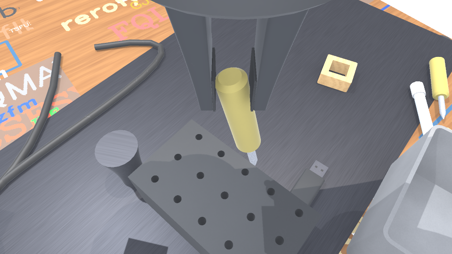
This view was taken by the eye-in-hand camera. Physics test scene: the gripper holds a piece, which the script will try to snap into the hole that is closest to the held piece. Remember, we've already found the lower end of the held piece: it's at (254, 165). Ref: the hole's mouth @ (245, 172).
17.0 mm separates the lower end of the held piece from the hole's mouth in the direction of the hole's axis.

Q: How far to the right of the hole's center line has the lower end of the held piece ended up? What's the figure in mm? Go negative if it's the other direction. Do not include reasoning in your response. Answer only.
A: 5.3
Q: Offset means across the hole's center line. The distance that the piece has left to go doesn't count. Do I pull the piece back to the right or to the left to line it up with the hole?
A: left
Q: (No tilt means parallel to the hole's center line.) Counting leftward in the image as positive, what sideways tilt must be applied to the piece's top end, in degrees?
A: -12°
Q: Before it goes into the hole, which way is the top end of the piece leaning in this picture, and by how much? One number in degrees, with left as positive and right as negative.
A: 12°
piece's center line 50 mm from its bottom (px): (241, 118)
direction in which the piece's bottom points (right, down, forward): [0.20, 0.54, 0.82]
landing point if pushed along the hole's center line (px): (252, 176)
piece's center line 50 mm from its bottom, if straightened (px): (264, 117)
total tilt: 12°
